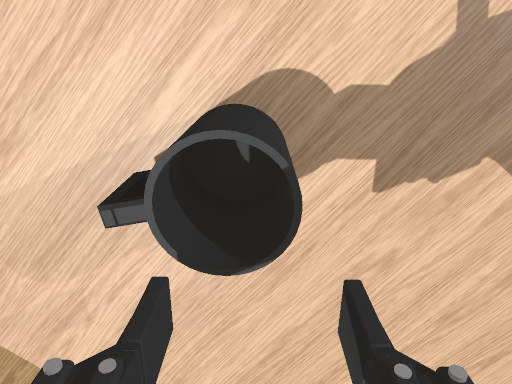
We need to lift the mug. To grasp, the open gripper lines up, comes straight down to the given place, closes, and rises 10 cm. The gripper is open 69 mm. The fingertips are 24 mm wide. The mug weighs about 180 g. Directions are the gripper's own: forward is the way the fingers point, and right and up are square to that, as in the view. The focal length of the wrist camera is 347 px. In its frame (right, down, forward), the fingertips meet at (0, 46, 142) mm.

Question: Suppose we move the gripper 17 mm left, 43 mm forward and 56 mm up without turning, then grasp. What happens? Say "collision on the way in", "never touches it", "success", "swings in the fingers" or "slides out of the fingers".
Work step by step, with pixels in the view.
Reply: Open fingertips: (148, 145) and (296, 147)
Their height above the table: 65 mm
Way in: clear.
The fingers overlap it by 22 mm from their tips.
Width at the pads: 63 mm
Once gripped, the pads press on it about 20° from head-on.
Weight: about 180 g
Center of mass: (220, 175), 27 mm horizontally from the middle of where it's gripped
The pads can hold that.
Answer: success

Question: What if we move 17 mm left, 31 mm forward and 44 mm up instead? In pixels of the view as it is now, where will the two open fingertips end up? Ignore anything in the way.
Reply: (142, 177) and (297, 179)

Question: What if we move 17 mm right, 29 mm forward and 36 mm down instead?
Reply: (221, 324) and (353, 327)
